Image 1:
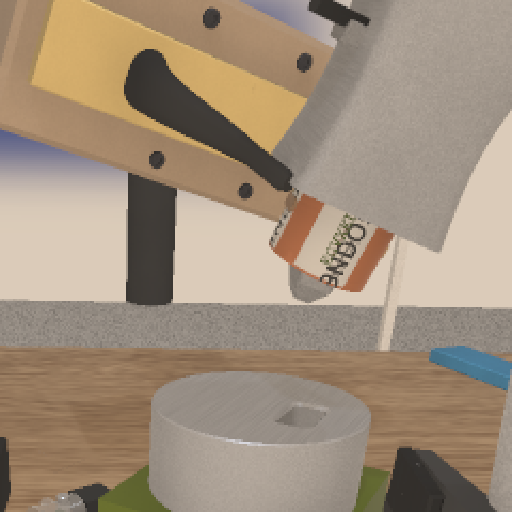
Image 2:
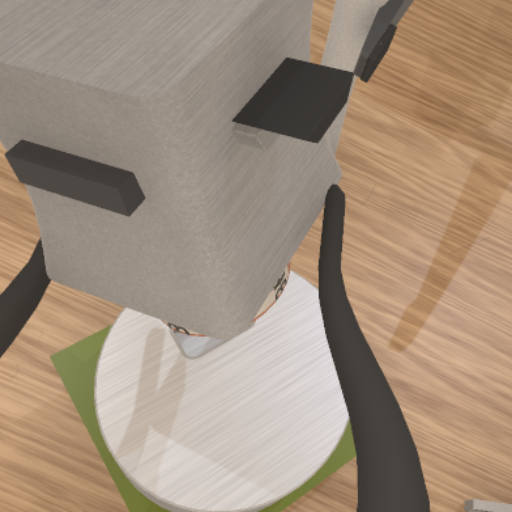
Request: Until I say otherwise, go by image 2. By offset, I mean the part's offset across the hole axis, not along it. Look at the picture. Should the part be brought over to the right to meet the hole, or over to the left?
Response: left

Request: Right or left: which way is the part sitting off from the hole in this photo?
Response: right

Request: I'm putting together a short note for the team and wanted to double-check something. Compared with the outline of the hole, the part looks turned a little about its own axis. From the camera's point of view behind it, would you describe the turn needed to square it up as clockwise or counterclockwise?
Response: Clockwise

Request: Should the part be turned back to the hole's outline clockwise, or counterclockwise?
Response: clockwise

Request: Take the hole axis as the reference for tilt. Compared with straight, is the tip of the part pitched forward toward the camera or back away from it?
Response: The tip is pitched forward toward the camera.

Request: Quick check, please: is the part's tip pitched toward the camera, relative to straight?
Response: Yes

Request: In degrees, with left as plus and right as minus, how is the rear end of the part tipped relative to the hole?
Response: +16°

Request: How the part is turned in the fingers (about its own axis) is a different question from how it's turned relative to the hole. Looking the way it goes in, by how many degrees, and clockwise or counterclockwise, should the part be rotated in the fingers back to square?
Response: It should be rotated 21° counterclockwise back to square.

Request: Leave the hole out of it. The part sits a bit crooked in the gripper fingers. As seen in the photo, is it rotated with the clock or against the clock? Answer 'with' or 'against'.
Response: with

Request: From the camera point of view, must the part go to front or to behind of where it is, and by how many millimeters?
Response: To behind, 4.4 mm
